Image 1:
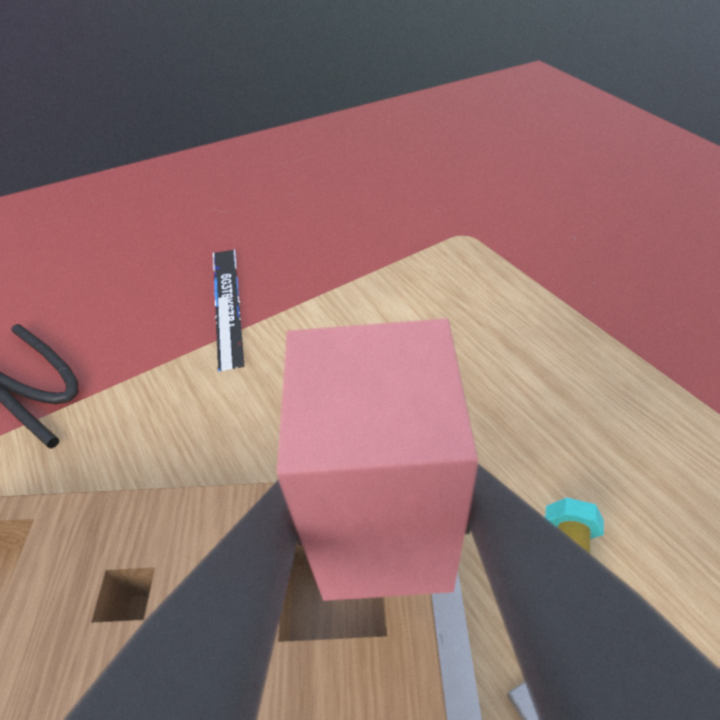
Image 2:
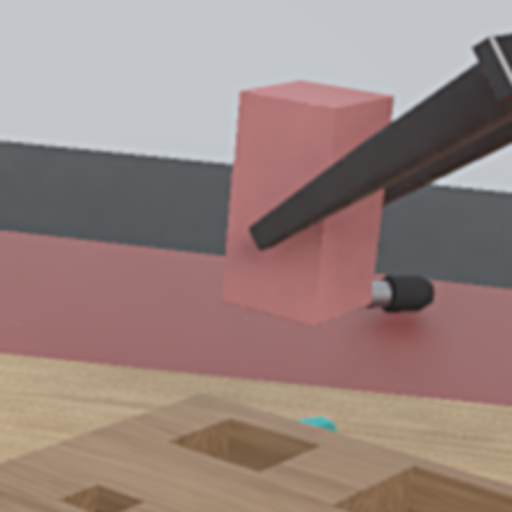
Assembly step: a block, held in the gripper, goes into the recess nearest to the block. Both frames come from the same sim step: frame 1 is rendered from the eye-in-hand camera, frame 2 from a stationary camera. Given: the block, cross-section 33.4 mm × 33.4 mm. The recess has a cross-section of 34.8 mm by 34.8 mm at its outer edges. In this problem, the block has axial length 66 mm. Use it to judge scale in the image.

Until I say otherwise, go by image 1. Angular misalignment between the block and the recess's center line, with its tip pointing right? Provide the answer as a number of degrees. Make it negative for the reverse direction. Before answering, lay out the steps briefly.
Tip at (384, 534)
50 mm back along its center line: (375, 433)
If it were straight, that would be at (384, 429)
The difference has a component of 9.1 px left
At about 4.81 px/mm, that's 9.1 / 4.81 = 1.9 mm
Its upper end leans asin(1.9 / 50) = 2° that way, so its tip points right
So: 2

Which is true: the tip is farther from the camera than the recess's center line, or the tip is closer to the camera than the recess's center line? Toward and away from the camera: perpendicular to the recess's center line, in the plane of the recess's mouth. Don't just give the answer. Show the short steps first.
Image 1: tip at (384, 534), recess at (332, 583)
Image 2: tip at (296, 303), recess at (244, 443)
Let g be the gap along the axis, d the offset away from image 1's camera, and s the offset to the right in image 1
s ≈ 17.1 mm
In image 1 it looks 9.3 mm out along the axis: 0.35 g + 0.93 d - 0.12 s = 9.3
In image 2 it looks 45.4 mm out along the axis: 0.94 g + 0.16 d + 0.29 s = 45.4
Solving: g = 43.7 mm, d = -4.3 mm
So: Closer

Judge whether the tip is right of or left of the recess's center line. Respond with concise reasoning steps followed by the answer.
Tip at (384, 534), recess at (332, 583)
Gap along the axis ≈ 43.6 mm
Pushed straight in, it lands at (384, 590)
Its miss has a component of 50.6 px right
Scale that way ≈ 2.97 px/mm
Offset = 50.6 / 2.97 = 17.0 mm
So: Right

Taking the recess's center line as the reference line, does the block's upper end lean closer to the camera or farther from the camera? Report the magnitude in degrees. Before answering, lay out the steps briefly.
Tip at (384, 534)
50 mm back along its center line: (375, 433)
If it were straight, that would be at (384, 429)
The difference has a component of 3.2 px closer to the camera
At about 4.02 px/mm, that's 3.2 / 4.02 = 0.8 mm
Its upper end leans asin(0.8 / 50) = 1° that way, so its tip points farther from the camera
So: Closer, 1°
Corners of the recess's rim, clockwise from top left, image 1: (284, 537), (380, 532), (387, 636), (278, 642)
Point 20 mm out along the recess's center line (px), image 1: (327, 560)
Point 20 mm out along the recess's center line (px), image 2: (250, 383)
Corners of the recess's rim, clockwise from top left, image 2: (166, 441), (230, 418), (321, 445), (259, 472)
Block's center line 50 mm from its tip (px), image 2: (312, 144)
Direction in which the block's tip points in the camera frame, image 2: [-0.05, 0.94, 0.35]
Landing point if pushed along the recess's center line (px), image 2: (282, 434)
